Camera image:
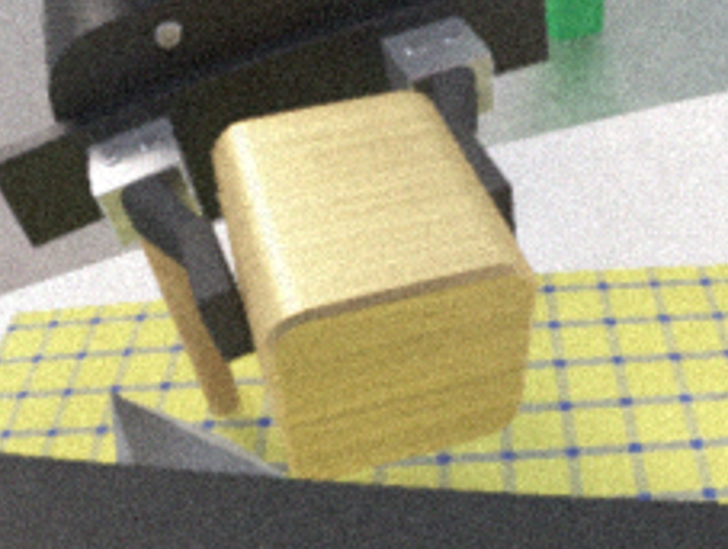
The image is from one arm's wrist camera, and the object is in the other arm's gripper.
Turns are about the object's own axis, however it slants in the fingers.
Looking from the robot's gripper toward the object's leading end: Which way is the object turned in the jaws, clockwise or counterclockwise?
Counterclockwise
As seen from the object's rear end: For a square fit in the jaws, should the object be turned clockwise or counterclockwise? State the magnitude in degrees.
8 degrees clockwise
